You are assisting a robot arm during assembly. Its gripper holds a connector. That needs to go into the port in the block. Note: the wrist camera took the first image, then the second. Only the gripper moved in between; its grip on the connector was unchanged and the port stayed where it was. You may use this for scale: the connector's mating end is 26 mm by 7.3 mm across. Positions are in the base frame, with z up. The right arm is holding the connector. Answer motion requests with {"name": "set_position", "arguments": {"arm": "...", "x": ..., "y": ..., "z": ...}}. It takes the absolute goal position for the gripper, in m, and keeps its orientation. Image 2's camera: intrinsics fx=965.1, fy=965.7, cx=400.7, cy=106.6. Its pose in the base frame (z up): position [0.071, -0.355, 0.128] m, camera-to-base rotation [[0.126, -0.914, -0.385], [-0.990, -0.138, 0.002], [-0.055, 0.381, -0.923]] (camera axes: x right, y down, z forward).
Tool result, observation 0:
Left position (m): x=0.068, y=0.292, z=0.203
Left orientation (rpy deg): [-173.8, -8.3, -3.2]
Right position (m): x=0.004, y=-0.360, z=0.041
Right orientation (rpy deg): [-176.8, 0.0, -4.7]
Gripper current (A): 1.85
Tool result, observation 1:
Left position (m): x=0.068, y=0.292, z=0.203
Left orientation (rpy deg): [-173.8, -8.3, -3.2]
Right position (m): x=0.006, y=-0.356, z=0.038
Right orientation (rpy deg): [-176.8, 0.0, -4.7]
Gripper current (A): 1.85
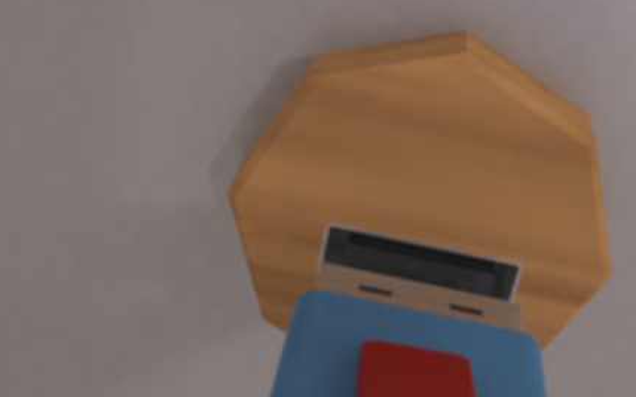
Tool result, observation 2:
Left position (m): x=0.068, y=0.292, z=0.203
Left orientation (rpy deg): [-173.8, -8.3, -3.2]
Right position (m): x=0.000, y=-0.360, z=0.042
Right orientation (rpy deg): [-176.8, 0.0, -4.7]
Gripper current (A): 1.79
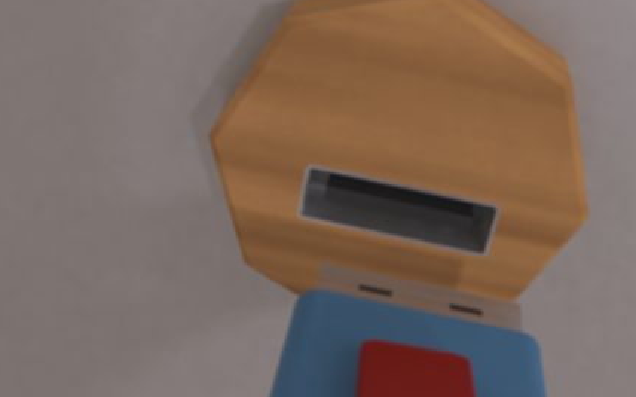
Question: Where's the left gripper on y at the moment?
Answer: 0.292
